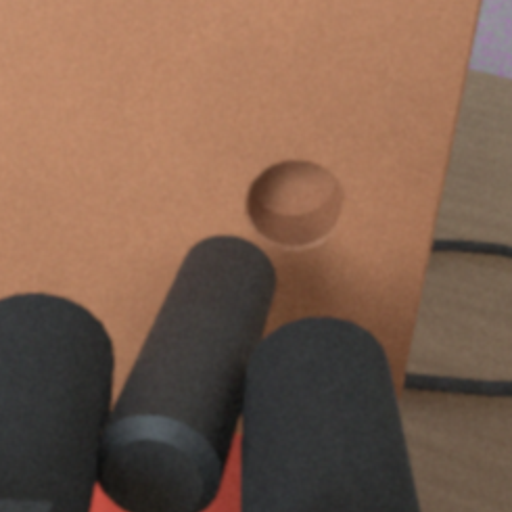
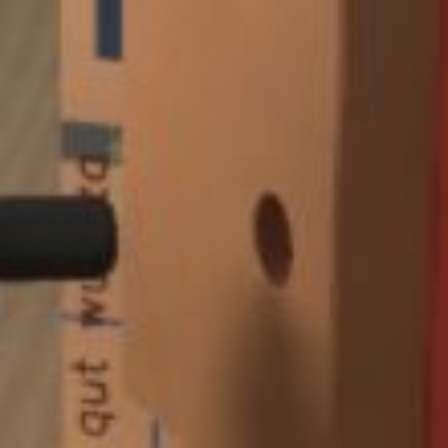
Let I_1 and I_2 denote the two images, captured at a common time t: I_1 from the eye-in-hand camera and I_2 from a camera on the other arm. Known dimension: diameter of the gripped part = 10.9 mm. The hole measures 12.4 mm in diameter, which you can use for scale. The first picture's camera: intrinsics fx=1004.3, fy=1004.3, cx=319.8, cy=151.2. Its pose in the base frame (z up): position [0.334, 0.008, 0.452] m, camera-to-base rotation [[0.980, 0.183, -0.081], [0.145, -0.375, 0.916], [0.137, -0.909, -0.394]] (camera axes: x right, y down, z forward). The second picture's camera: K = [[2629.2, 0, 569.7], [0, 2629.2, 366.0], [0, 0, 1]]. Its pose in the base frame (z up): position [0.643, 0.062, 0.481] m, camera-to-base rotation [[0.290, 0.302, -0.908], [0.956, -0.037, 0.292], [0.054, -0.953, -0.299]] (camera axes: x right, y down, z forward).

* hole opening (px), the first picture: [295, 206]
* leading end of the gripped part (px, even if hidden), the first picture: [230, 272]
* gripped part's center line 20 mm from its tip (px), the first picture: [191, 376]
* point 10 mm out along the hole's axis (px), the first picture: [298, 243]
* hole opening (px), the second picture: [271, 242]
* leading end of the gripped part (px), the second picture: [112, 236]
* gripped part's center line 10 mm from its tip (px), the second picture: [33, 238]
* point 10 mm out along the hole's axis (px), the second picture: [198, 248]
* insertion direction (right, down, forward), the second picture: [0.87, -0.10, 0.48]
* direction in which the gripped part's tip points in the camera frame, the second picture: [0.94, -0.04, 0.34]
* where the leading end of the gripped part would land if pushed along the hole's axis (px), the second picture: [247, 226]
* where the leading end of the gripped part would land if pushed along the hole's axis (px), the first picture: [233, 198]
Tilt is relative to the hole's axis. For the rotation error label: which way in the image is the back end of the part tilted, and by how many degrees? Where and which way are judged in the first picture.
Left, 9°
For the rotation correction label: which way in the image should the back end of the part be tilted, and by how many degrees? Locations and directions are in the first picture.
Right, 9°
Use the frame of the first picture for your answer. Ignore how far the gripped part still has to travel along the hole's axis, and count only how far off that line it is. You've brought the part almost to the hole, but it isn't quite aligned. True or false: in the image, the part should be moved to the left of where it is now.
False
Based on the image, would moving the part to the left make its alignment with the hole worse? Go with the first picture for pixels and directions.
Yes
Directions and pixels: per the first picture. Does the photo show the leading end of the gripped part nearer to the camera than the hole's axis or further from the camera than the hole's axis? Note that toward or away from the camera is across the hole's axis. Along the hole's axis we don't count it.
nearer
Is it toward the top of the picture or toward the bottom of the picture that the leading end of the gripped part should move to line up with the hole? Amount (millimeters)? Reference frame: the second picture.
2.4 mm down
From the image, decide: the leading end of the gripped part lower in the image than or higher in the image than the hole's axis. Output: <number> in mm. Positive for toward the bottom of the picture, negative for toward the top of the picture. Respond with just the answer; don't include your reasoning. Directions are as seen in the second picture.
-2.4
